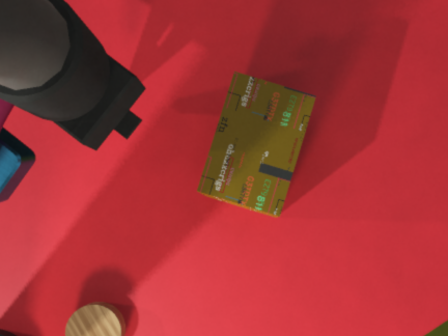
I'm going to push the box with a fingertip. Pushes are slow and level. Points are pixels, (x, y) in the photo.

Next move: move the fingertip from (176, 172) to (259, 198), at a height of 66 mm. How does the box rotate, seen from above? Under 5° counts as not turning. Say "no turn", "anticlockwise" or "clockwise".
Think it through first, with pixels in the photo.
In the photo, it goes mostly right.
The center of mass is at (256, 150).
The push's line passes below the center of mass.
Pushing right, below the center of mass, turns it counterclockwise.
Answer: anticlockwise
